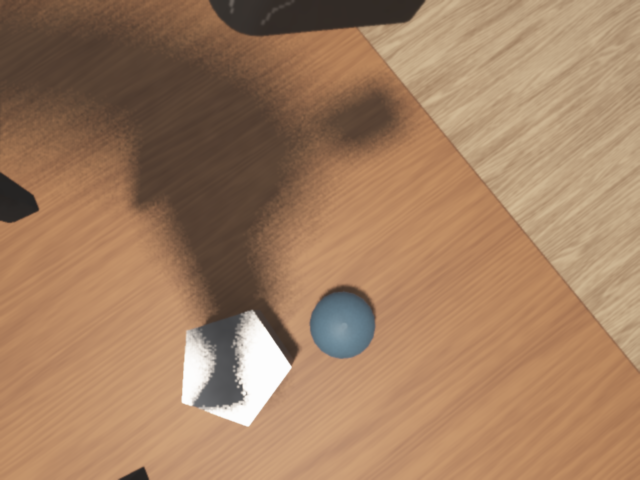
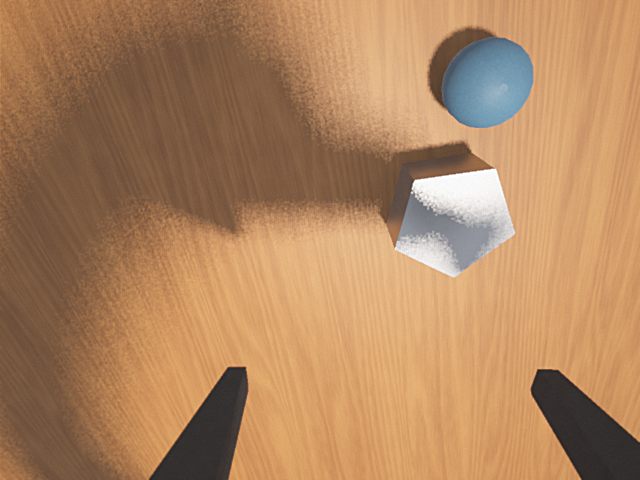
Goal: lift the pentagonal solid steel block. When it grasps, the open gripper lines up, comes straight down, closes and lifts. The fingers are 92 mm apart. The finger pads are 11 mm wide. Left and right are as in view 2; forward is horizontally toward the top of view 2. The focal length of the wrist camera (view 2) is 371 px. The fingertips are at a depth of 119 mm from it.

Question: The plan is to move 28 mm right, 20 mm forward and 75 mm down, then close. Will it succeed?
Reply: Yes

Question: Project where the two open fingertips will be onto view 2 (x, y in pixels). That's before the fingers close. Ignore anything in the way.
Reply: [332, 225] and [526, 226]

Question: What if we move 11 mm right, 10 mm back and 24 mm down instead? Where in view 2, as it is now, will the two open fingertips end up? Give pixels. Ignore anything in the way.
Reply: [289, 347] and [524, 349]

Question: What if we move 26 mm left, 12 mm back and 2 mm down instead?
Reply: [175, 395] and [443, 398]

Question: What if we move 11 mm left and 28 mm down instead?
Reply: [232, 319] and [468, 321]

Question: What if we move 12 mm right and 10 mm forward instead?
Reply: [284, 352] and [582, 355]

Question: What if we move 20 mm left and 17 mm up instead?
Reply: [163, 424] and [491, 427]

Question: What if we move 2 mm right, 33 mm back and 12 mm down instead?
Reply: [265, 412] and [501, 415]

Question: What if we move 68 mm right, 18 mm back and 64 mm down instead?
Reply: [410, 303] and [597, 304]

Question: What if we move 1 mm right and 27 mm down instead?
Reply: [264, 321] and [502, 323]
